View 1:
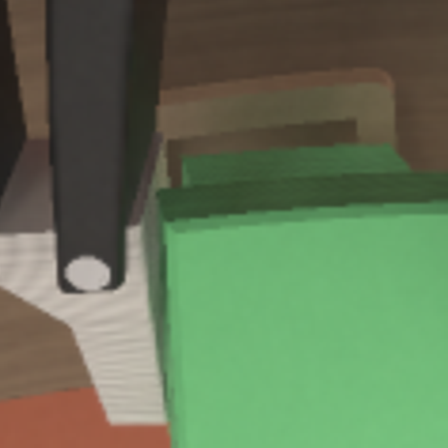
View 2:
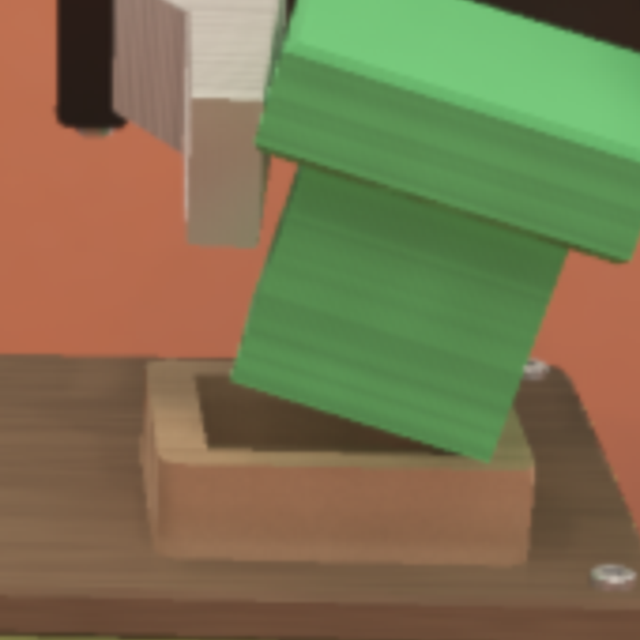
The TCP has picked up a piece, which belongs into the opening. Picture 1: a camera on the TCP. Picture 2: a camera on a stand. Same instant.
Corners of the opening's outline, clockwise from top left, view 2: [193, 373], [455, 378], [482, 455], [207, 449]
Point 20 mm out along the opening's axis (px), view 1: [250, 274]
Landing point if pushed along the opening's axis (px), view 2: [364, 418]
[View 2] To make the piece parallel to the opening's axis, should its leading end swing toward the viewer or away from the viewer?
Toward
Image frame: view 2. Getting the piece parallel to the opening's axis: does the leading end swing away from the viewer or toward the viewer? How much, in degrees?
Toward, 3°
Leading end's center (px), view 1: [283, 239]
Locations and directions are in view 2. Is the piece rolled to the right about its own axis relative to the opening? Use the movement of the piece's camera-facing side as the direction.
No
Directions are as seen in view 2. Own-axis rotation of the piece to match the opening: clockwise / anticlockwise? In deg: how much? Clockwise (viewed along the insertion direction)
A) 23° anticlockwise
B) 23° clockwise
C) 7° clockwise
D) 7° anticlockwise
D
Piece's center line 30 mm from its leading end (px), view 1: [334, 338]
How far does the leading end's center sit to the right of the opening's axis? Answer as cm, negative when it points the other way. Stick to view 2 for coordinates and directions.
0.32
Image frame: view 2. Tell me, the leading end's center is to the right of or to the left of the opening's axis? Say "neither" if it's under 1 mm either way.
Right
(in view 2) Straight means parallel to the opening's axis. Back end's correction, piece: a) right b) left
b
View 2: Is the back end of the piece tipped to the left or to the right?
right
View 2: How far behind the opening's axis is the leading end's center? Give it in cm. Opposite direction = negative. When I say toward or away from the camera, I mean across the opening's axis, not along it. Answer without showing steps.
-0.15
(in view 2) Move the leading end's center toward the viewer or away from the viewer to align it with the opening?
Away
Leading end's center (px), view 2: [367, 379]
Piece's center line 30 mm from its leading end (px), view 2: [462, 114]
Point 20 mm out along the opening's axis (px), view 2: [346, 229]
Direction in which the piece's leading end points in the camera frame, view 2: [-0.25, 0.85, 0.47]
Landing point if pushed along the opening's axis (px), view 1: [285, 229]
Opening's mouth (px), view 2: [334, 413]
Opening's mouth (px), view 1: [263, 220]
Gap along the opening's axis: 0.43 cm
